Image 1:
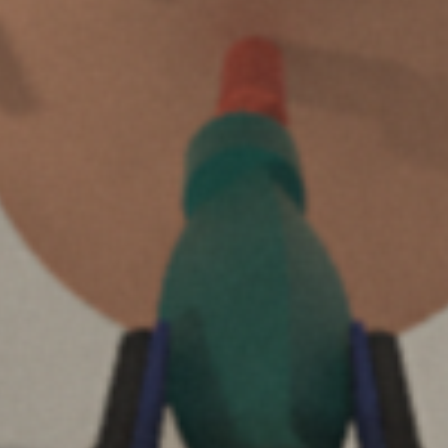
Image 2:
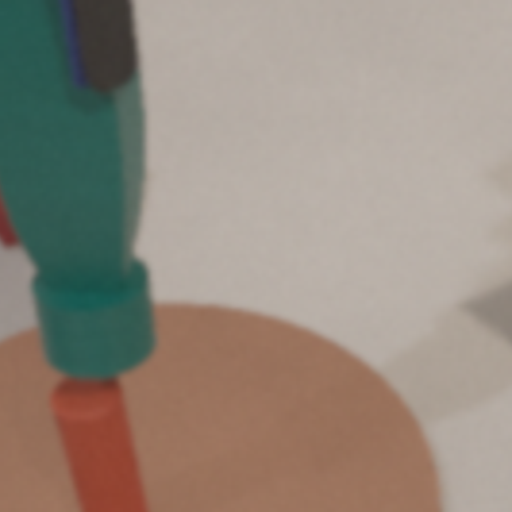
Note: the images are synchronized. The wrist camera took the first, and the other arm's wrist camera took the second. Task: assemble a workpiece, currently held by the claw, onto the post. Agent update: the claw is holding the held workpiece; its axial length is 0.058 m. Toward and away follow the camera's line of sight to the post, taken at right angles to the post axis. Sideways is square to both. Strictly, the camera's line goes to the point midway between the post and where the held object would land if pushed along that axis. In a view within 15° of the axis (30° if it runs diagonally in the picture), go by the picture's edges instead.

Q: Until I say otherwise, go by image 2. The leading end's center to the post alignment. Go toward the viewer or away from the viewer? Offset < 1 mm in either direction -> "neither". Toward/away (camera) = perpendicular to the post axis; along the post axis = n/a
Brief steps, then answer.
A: Image 2: leading end at (100, 346), post at (85, 391)
Image 1: leading end at (241, 163), post at (251, 123)
Let g be the gap along the axis, d the offset away from image 2's camera, and s the offset to the right in image 2
s ≈ 3.3 mm
In image 2 it looks 5.3 mm out along the axis: 0.73 g + 0.69 d - 0.01 s = 5.3
In image 1 it looks -1.1 mm across the axis (right is positive): 0.88 d - 0.47 s = -1.1
Solving: g = 6.8 mm, d = 0.5 mm
Answer: neither
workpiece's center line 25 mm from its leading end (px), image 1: (250, 264)
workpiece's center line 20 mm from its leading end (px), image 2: (81, 216)
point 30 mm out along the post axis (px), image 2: (41, 214)
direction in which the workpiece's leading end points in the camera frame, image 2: [-0.04, 0.80, 0.60]
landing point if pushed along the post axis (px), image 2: (109, 383)
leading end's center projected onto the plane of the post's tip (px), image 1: (242, 145)
